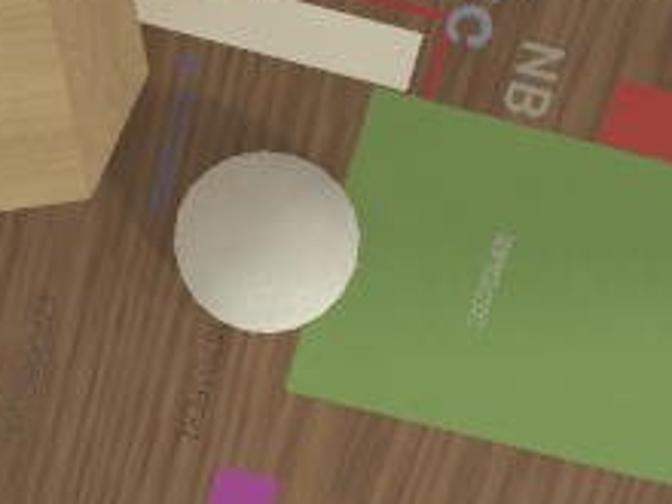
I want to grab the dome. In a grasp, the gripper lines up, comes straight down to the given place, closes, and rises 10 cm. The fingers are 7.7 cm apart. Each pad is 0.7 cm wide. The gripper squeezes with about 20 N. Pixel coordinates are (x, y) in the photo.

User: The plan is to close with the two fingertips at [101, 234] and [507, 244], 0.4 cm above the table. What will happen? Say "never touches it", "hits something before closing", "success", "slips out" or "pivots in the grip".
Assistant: success
